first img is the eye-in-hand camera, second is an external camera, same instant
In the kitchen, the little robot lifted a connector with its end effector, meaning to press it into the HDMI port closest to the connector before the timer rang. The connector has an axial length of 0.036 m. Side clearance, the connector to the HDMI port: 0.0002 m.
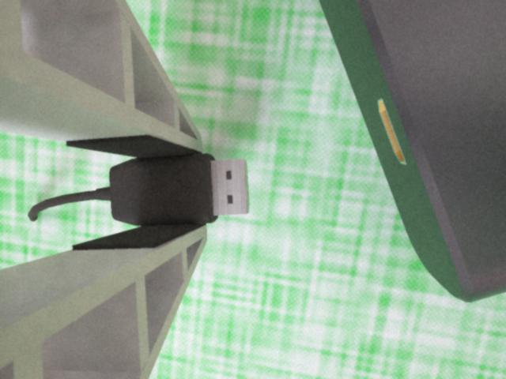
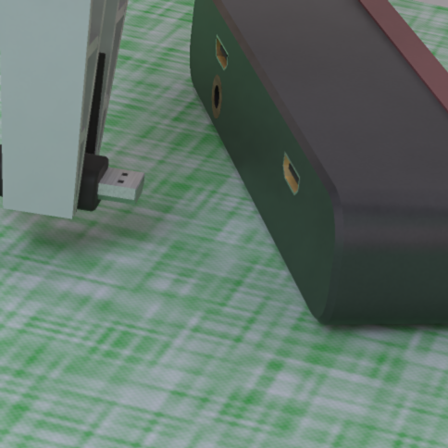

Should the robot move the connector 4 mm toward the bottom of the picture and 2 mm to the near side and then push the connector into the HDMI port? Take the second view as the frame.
Not yet. That move goes the wrong way. Tilt the connector's back end 8° toward the bottom of the picture and 17° to the near side, pivoting on its tip. Turn it 7° clockwise, as seen from its back end. Move the connector 4 mm toward the top of the picture and 2 mm to the near side. Then push it straight in.
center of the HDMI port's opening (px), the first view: [390, 132]
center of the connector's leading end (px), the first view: [247, 186]
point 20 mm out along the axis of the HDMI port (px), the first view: [306, 165]
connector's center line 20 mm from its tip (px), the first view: [173, 190]
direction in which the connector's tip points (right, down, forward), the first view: [0.99, -0.05, -0.13]
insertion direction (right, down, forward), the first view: [0.92, -0.36, -0.17]
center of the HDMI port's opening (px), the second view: [290, 175]
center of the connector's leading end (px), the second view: [139, 189]
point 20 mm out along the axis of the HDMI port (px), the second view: [209, 173]
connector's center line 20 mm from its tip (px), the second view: [54, 176]
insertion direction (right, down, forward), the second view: [0.94, 0.00, 0.34]
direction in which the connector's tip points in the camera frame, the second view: [0.99, 0.15, 0.05]
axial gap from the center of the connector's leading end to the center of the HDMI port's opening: 36 mm
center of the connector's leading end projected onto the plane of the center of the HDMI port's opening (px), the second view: [288, 192]
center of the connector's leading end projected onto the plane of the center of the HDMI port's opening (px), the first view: [384, 131]
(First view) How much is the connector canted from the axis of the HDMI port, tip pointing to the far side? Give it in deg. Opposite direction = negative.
2
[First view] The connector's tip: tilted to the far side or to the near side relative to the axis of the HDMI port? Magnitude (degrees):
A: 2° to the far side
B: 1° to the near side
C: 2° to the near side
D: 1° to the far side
A
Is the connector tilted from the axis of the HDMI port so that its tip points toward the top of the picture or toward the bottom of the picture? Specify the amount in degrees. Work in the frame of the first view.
19° down
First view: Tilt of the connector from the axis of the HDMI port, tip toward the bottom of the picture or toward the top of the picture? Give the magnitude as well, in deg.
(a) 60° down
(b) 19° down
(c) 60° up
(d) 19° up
b
